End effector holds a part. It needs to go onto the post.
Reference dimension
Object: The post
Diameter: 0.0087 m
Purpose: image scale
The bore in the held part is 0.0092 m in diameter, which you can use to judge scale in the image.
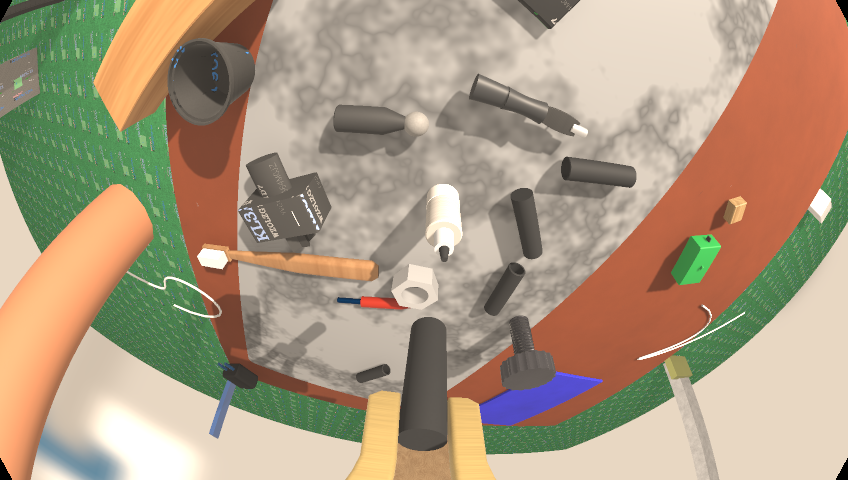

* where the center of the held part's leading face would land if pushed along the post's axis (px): x=430, y=267
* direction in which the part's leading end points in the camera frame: [0.05, -0.39, 0.92]

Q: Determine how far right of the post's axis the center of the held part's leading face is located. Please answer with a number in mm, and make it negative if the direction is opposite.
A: -5.3

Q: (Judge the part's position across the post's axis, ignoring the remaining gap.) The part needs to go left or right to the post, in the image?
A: Right
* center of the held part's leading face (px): x=428, y=330
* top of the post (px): x=444, y=259

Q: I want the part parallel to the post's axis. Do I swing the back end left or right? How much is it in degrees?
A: 0°

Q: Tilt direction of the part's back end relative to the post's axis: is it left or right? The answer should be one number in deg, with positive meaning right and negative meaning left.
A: 0

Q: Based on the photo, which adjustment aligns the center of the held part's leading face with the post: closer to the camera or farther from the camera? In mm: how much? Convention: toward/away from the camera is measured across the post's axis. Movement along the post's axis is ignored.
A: closer, 4.0 mm
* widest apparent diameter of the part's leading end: 35 px
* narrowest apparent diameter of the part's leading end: 26 px

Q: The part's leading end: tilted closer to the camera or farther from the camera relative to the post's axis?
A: farther

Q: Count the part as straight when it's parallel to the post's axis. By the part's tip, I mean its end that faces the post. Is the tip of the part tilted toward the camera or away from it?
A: away
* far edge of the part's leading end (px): x=428, y=342
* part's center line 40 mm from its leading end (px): x=422, y=437
